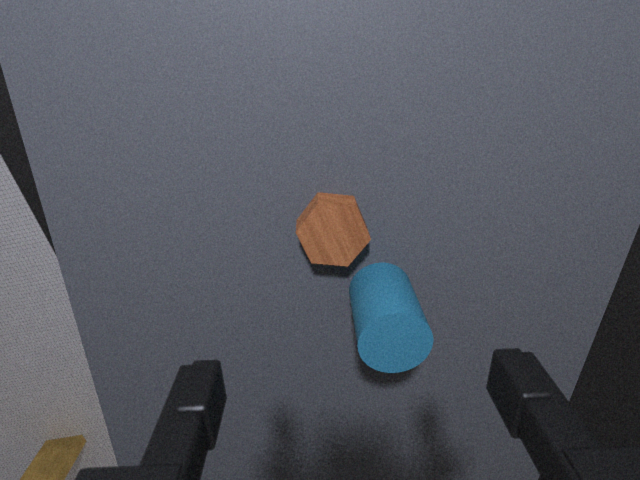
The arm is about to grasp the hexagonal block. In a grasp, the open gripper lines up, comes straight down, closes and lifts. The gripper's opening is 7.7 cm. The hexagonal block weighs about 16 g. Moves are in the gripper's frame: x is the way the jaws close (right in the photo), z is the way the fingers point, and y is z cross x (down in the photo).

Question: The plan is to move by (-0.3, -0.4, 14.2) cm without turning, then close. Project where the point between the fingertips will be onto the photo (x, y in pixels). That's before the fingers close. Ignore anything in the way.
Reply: (326, 197)

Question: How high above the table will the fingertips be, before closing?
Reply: 0.8 cm

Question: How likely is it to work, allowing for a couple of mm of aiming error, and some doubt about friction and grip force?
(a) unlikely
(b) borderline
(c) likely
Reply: b

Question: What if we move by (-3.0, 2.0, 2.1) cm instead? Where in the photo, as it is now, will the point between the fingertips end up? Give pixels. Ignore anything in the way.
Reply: (266, 377)

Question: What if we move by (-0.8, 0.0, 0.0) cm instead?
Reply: (330, 374)

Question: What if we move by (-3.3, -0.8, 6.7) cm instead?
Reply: (264, 250)
